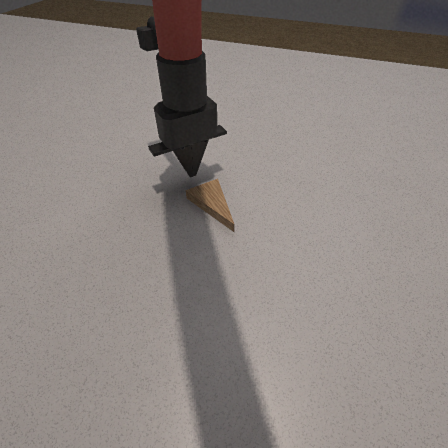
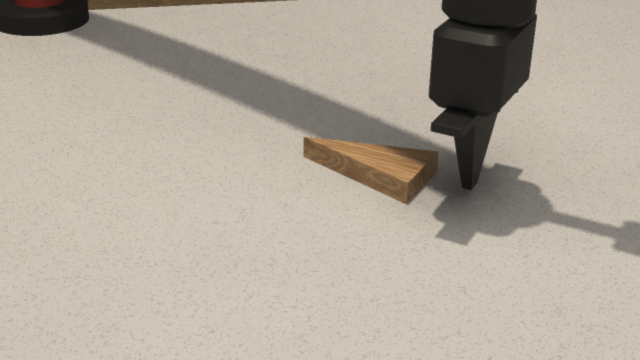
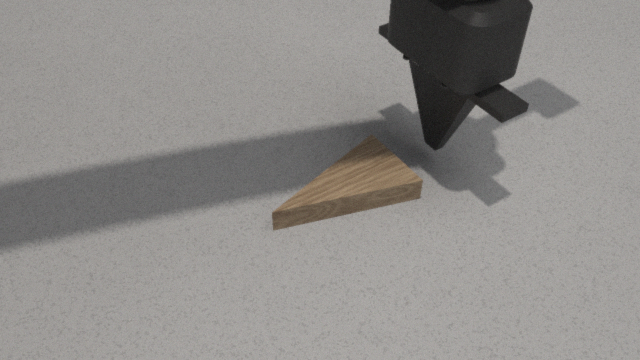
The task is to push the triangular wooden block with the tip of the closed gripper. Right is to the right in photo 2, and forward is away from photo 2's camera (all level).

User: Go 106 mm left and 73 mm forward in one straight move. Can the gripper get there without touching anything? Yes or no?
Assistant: No
